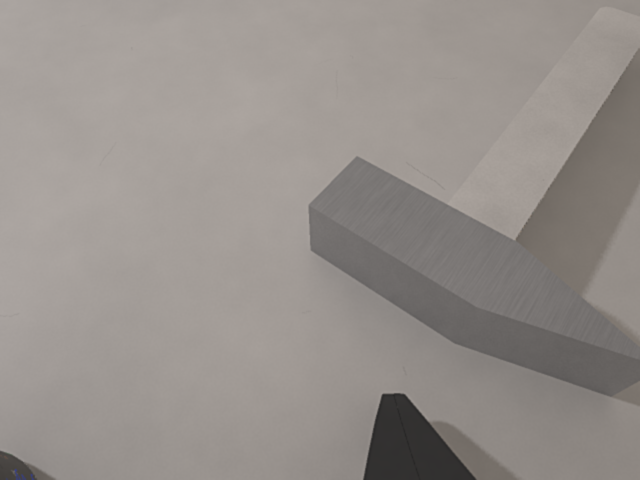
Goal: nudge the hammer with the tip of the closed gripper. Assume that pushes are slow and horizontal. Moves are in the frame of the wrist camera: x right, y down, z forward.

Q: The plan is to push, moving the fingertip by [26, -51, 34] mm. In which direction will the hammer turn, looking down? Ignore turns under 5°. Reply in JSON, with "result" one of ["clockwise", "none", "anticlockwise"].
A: {"result": "none"}
